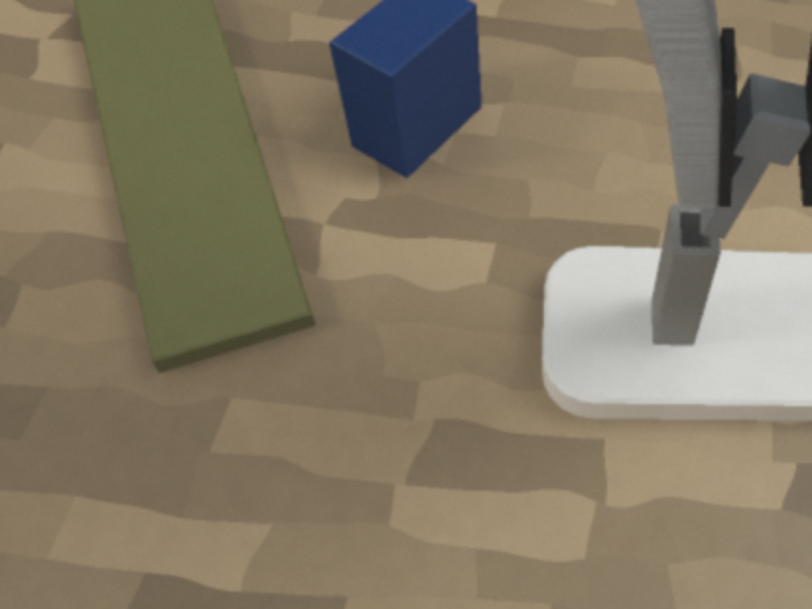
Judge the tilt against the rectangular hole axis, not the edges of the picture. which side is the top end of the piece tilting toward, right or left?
right
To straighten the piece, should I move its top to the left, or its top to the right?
Top to the left
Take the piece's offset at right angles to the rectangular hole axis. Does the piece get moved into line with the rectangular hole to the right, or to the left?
left
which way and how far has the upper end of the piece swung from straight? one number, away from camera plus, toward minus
+2°
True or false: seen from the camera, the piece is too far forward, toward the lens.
False
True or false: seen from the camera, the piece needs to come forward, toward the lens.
True
